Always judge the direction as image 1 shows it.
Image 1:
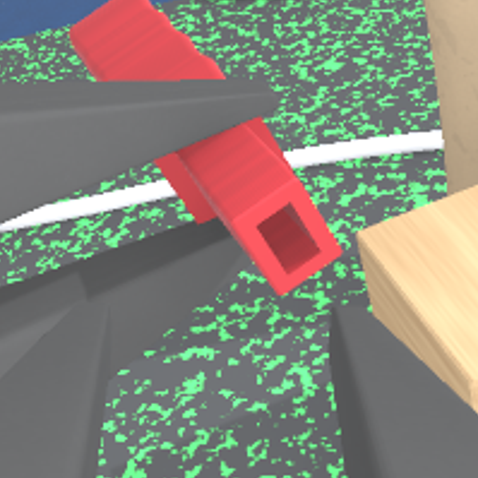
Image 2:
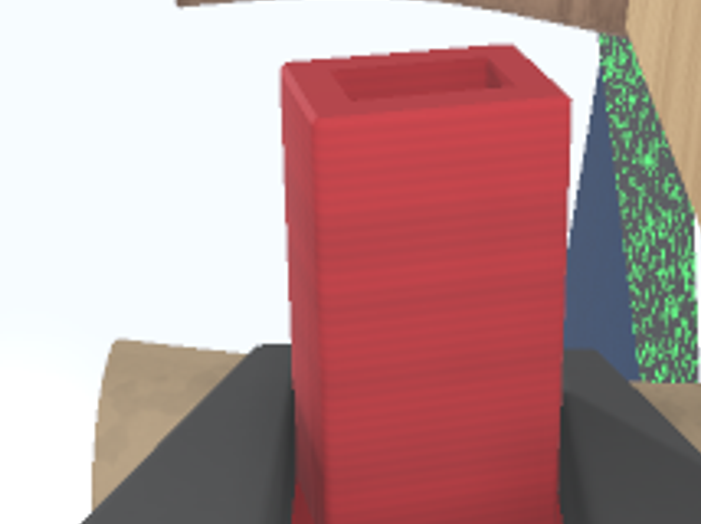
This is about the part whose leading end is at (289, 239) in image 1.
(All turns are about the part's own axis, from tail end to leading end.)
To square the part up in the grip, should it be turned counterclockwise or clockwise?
clockwise
